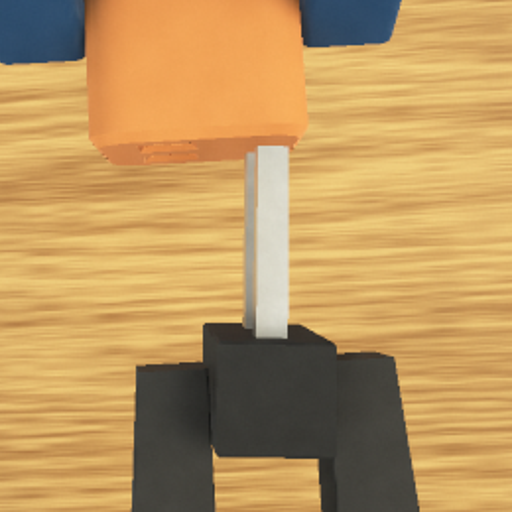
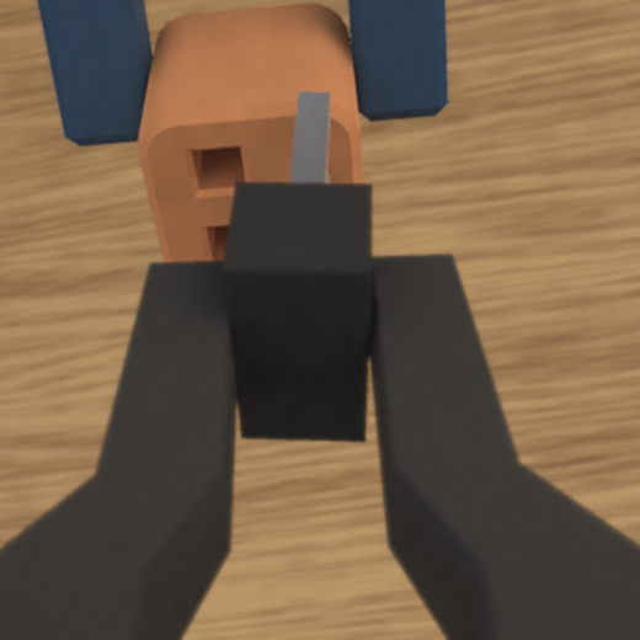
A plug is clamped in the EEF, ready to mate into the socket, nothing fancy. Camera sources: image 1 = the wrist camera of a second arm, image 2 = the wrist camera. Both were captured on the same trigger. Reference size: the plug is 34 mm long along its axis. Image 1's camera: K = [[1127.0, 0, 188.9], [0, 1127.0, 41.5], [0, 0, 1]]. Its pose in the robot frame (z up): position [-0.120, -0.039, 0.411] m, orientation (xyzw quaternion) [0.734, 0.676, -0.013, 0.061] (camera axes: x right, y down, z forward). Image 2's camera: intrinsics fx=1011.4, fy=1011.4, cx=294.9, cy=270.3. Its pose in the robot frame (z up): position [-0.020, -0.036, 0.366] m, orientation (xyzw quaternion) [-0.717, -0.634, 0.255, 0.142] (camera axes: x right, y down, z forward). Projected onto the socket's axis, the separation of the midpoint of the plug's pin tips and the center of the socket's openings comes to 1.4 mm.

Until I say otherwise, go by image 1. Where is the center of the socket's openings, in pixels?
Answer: (169, 153)

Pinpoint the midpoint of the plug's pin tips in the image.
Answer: (265, 150)

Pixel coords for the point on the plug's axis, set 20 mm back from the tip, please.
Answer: (264, 317)

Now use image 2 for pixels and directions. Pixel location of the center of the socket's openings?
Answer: (225, 210)

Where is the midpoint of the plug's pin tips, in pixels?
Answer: (315, 147)

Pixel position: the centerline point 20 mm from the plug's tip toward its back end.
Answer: (307, 263)

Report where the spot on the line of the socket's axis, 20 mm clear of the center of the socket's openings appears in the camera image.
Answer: (219, 320)

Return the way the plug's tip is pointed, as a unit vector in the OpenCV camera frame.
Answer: [0.06, -0.70, 0.71]

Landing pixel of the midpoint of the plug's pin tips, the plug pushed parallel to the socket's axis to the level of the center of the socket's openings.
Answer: (314, 140)

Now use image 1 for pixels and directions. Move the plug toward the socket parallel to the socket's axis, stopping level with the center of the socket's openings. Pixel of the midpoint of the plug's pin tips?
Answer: (264, 139)

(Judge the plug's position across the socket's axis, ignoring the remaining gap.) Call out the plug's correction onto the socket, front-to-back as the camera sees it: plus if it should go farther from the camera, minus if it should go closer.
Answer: +9.3 mm

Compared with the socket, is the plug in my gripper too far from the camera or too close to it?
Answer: It's too close to the camera.

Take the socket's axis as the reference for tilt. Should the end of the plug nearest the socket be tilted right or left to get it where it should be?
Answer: left

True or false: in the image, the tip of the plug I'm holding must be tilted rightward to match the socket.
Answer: False

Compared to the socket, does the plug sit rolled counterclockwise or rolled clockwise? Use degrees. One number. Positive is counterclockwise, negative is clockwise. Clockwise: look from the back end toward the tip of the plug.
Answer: -4

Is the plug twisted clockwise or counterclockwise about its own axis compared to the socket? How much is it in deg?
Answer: 4 degrees clockwise

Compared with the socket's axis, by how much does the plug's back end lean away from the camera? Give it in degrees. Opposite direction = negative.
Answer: 2

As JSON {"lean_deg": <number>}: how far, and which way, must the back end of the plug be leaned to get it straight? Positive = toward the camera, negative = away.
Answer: {"lean_deg": 2}

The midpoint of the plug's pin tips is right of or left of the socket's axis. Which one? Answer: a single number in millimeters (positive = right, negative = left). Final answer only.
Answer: 12.2

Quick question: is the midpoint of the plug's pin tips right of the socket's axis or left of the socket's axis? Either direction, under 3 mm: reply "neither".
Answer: Right

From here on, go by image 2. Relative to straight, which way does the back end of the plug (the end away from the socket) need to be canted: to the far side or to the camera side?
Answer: Camera side
